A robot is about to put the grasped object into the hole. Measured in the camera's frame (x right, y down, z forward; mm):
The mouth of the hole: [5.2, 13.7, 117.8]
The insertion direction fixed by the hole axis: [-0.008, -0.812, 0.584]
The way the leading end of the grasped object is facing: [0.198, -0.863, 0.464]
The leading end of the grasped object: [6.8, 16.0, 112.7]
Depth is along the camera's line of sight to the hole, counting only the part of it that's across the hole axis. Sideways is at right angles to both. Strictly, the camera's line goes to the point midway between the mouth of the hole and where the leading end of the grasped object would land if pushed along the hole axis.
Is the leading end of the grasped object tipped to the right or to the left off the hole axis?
Right
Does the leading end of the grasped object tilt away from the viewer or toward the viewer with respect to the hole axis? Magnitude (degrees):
Toward, 7°
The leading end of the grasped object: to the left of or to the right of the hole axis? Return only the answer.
Right
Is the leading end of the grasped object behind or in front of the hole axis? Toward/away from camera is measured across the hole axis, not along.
In front
